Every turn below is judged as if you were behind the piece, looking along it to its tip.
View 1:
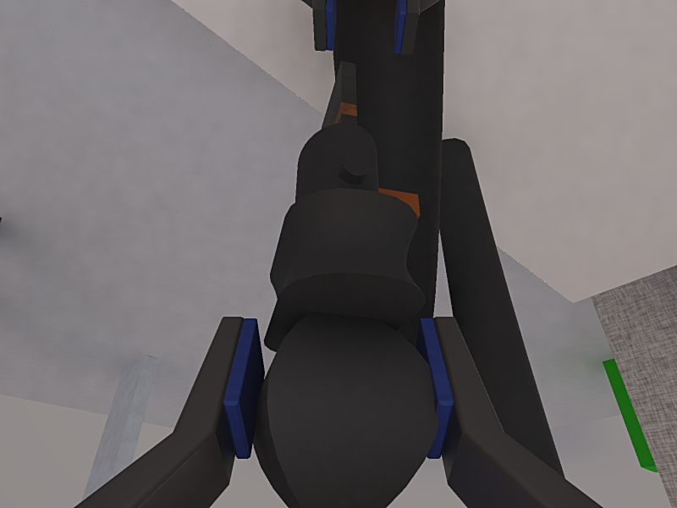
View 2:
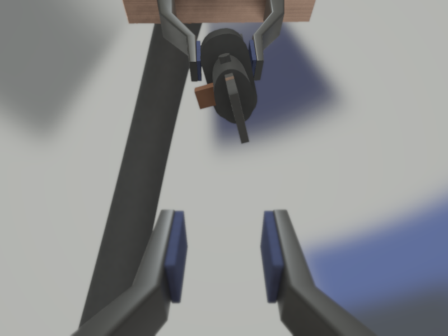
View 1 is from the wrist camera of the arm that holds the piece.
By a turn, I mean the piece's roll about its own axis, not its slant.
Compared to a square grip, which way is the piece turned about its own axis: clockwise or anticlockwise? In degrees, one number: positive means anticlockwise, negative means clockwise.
-14
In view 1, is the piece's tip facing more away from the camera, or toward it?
away
